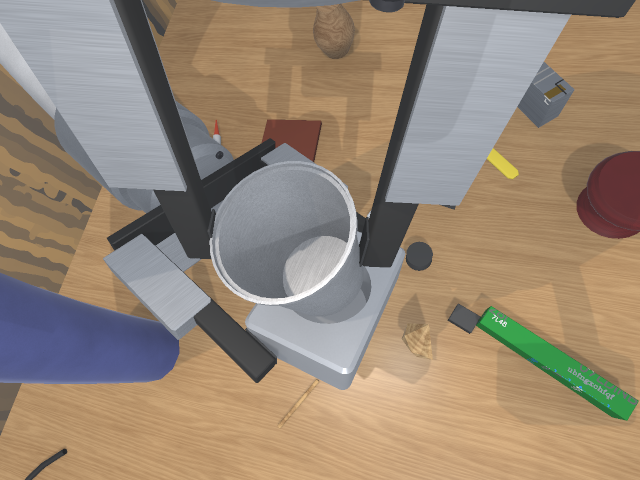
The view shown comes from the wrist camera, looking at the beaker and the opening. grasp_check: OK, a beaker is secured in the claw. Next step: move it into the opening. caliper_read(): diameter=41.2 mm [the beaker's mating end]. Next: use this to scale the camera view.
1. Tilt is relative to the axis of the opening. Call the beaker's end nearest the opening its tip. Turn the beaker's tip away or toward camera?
toward
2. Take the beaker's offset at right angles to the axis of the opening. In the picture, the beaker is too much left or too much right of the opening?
Too much left
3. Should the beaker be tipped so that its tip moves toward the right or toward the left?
Its tip should move toward the left.
